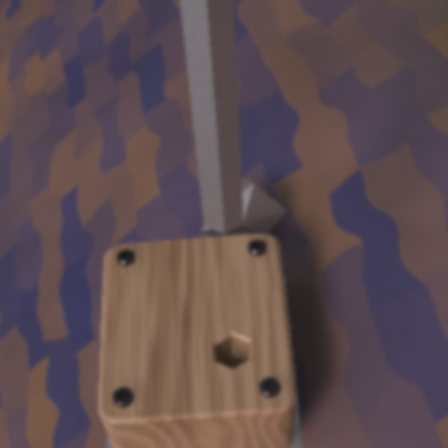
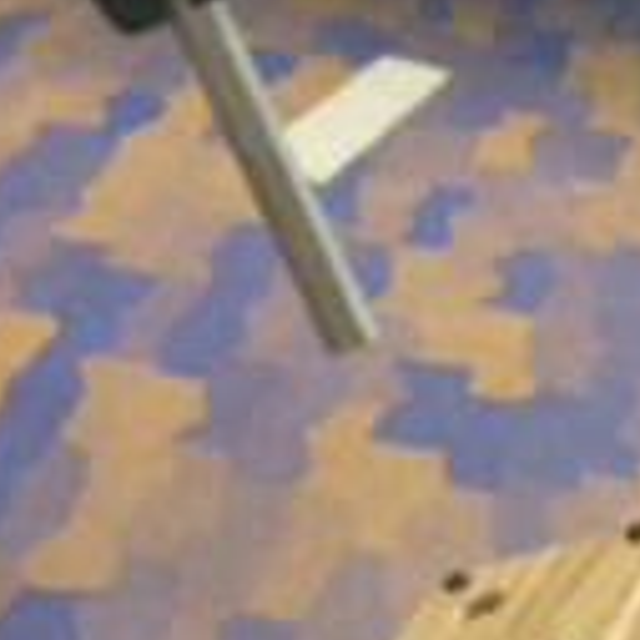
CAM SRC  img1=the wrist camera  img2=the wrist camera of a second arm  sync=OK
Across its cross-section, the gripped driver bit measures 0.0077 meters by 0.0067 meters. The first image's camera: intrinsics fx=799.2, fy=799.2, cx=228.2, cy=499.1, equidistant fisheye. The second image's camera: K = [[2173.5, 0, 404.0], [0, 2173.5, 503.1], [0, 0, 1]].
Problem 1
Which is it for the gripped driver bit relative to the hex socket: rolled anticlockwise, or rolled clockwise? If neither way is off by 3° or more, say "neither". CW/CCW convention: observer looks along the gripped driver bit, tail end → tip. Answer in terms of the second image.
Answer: neither
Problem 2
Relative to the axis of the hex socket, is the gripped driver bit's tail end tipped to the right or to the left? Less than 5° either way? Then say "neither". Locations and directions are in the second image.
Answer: neither
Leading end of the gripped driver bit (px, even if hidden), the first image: (223, 218)
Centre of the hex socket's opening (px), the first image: (232, 350)
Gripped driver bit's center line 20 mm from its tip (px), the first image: (217, 132)
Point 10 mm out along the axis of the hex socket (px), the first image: (230, 324)
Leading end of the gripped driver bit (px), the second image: (354, 345)
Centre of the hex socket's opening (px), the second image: (479, 606)
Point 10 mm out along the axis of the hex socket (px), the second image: (451, 546)
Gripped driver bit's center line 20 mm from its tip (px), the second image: (292, 215)
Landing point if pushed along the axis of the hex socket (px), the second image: (478, 605)
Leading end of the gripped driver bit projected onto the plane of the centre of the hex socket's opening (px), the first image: (233, 351)
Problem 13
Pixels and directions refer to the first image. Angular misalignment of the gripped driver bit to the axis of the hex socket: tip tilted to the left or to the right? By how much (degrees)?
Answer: 0°
